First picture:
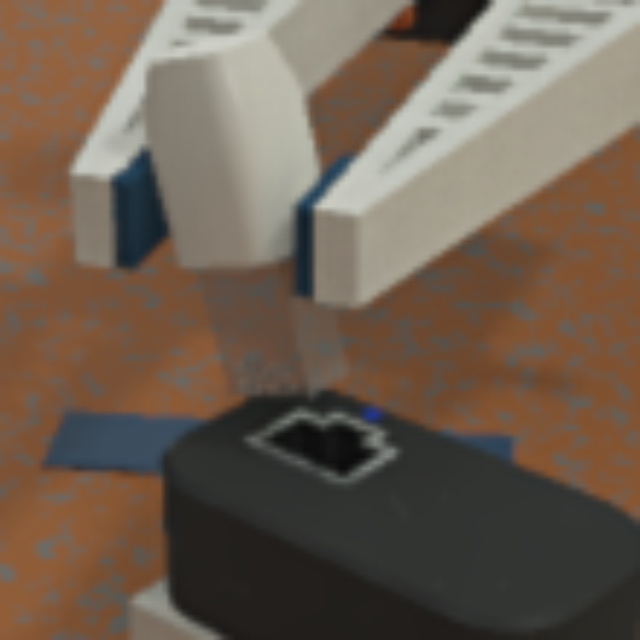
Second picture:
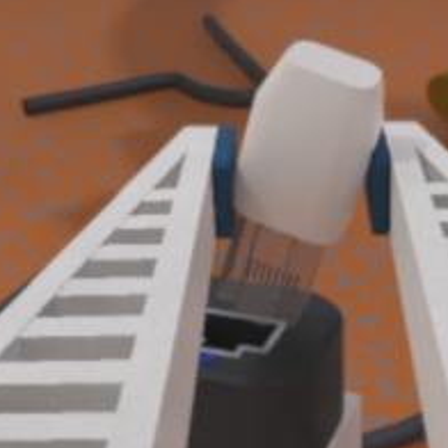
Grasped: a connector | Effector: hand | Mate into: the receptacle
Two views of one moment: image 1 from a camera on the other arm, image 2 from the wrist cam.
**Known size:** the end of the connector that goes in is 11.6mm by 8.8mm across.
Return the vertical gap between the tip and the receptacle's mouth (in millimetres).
5.6 mm

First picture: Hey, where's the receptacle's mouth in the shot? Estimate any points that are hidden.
(322, 446)

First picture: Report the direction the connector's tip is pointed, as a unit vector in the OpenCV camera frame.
[0.24, 0.92, 0.32]

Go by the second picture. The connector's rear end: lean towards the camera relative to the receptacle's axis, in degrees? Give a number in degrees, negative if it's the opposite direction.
+8

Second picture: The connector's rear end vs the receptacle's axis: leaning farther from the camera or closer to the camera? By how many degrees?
closer, 8°

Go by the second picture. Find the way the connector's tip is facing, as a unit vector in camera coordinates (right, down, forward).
[-0.25, 0.83, 0.50]

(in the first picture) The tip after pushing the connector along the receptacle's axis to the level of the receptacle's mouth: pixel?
(289, 432)

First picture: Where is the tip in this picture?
(288, 387)

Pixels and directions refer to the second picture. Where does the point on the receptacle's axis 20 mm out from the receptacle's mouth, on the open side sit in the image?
(225, 202)

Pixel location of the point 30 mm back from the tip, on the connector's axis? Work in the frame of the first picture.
(222, 112)

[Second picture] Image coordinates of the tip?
(261, 300)

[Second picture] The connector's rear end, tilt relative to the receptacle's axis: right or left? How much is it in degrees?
right, 16°

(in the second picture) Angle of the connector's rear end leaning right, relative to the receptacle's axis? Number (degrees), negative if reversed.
+16

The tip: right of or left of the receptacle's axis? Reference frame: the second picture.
right

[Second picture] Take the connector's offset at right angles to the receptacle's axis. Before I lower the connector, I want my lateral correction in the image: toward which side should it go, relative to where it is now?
The left.

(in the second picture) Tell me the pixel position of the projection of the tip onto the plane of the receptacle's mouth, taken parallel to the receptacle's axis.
(262, 335)

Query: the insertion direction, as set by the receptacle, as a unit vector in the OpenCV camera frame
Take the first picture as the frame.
[0.04, 0.84, 0.53]

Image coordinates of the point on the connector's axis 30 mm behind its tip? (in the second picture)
(319, 112)

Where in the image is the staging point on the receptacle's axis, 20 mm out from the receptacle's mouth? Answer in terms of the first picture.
(321, 276)

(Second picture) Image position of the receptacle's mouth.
(232, 329)

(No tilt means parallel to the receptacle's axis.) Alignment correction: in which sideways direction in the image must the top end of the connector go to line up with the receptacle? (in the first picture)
Right

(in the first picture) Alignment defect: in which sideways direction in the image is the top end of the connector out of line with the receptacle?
Left

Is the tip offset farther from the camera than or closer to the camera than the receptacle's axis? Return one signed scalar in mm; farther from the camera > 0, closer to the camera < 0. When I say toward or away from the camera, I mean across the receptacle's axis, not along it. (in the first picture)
+3.1
